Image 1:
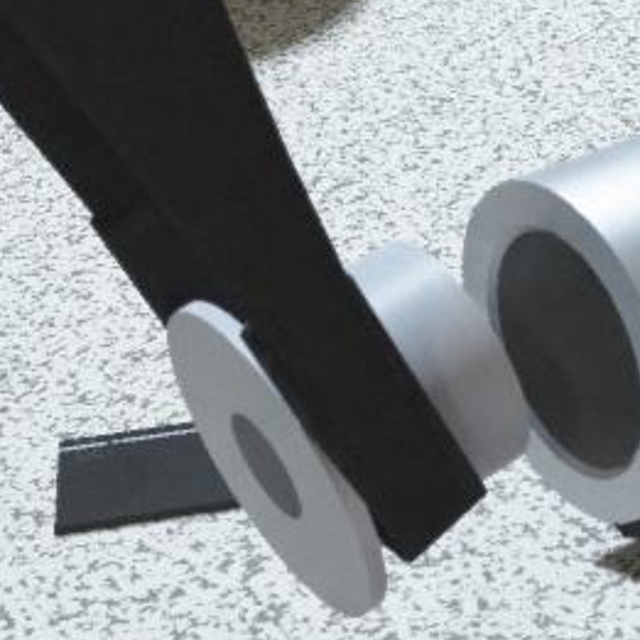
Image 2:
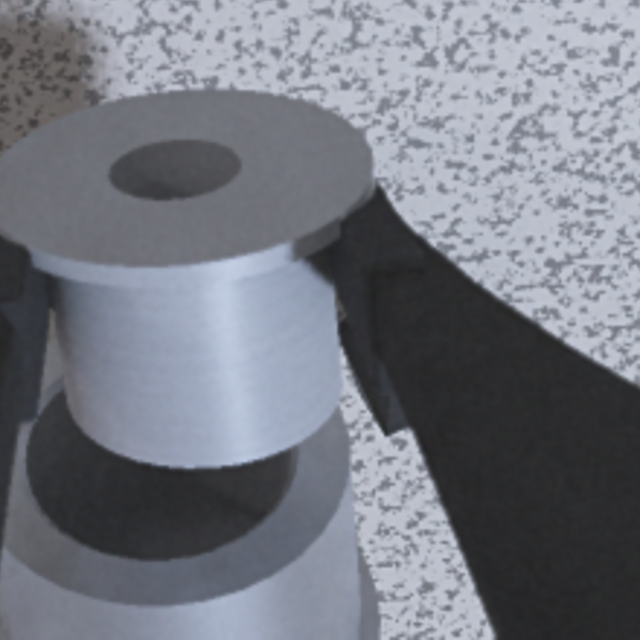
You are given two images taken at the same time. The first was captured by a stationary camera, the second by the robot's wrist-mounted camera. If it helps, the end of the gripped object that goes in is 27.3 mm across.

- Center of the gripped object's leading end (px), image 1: [451, 350]
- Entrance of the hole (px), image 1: [562, 353]
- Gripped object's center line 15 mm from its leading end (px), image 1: [336, 422]
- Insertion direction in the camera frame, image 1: [0.79, -0.29, 0.54]
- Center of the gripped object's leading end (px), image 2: [202, 382]
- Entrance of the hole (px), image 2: [155, 445]
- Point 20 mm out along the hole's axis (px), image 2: [133, 302]
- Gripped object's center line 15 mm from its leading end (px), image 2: [184, 250]
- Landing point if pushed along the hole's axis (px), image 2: [211, 455]
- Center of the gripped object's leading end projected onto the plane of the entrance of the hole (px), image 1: [531, 319]

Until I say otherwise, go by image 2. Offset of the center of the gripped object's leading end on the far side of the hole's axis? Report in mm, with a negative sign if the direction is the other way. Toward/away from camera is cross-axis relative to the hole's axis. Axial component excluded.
-2.1

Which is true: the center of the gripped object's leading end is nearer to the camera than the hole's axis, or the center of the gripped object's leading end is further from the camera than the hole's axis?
Nearer

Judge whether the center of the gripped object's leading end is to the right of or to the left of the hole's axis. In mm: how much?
5.6 mm right

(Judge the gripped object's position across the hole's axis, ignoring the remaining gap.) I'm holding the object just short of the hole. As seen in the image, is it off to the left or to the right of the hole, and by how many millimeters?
To the right, 5.6 mm

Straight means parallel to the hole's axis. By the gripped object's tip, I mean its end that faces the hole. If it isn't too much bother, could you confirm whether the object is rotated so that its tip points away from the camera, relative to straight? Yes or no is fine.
No

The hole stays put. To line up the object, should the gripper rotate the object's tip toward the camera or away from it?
Rotate the tip 12° away from the camera.

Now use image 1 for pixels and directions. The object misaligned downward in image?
No

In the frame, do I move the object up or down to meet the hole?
down
